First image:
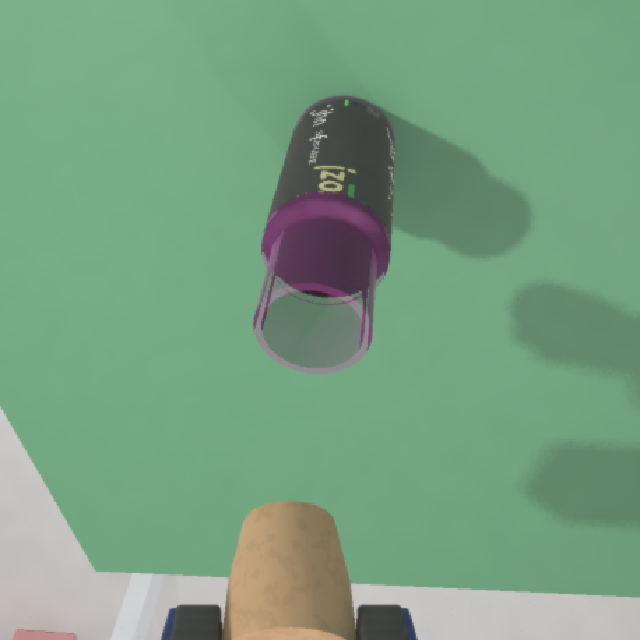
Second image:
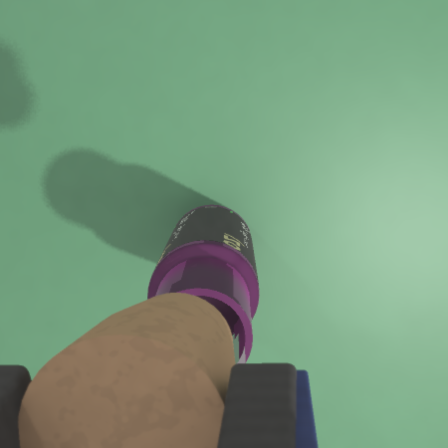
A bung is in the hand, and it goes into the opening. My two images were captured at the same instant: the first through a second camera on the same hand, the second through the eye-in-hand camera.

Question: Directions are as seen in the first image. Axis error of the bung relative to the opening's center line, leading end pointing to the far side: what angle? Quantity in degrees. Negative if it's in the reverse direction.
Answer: -3

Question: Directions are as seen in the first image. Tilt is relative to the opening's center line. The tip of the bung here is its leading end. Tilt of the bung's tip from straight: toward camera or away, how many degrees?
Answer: Toward, 3°

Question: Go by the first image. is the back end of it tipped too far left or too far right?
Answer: right

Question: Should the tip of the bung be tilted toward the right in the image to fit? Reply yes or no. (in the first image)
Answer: yes

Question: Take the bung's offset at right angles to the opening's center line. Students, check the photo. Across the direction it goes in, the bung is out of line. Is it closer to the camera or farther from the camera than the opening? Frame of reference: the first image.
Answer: Farther

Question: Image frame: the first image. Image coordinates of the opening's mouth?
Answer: [312, 331]

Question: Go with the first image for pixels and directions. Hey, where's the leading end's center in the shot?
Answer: [289, 525]

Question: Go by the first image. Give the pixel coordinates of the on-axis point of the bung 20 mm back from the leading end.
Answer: [289, 624]

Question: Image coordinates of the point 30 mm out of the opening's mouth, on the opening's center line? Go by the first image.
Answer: [295, 429]

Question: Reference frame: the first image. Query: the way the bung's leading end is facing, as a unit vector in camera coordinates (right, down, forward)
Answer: [0.00, -0.68, 0.73]

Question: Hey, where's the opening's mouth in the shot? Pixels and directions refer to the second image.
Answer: [197, 340]

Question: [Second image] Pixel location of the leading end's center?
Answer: [177, 346]

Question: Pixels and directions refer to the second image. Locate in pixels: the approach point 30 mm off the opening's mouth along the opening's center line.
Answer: [187, 408]

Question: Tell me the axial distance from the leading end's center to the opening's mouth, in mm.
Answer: 40.1 mm

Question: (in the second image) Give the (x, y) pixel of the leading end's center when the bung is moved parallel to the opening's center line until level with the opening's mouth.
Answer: [194, 272]

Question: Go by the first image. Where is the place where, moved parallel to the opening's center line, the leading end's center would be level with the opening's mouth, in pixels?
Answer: [310, 385]

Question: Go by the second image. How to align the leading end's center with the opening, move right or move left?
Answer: Right

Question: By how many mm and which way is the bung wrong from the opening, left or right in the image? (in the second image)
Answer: 3.8 mm left
